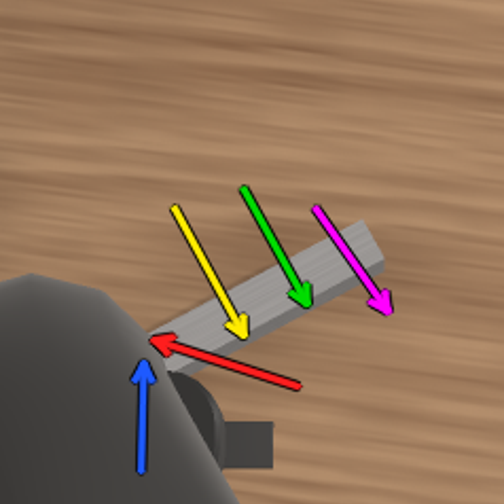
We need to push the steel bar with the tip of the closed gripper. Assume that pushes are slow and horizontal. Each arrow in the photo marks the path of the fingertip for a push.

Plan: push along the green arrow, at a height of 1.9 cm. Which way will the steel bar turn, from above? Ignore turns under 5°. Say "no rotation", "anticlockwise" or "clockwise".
clockwise
